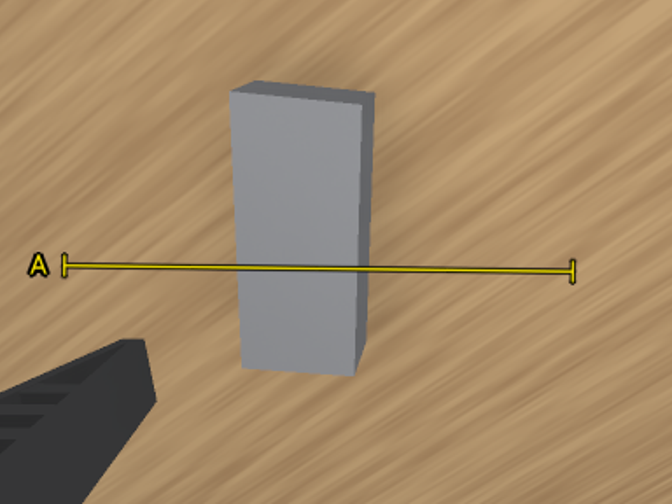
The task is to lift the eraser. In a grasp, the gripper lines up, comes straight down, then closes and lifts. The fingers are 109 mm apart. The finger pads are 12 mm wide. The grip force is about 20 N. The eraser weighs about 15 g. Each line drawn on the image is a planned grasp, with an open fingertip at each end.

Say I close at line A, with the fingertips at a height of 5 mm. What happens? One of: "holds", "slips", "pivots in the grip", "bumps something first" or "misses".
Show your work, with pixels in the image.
Open fingertips: (64, 265) and (572, 271)
Way in: clear.
The fingers overlap it by 8 mm from their tips.
Width at the pads: 23 mm
Once gripped, the pads press on it head-on.
Weight: about 15 g
Center of mass: (306, 233), 9 mm horizontally from the middle of where it's gripped
The pads can hold that.
Answer: holds
